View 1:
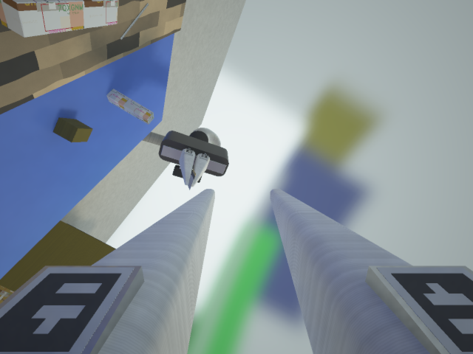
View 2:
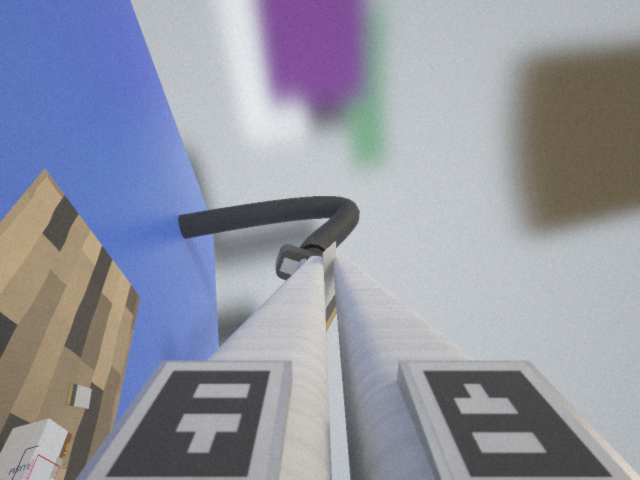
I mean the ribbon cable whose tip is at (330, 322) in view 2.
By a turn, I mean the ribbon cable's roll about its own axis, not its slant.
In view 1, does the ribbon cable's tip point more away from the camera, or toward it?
Toward

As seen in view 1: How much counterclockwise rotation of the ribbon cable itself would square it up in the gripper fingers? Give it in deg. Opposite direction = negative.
-17

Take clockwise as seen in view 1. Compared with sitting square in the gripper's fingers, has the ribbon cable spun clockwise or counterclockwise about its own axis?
Counterclockwise
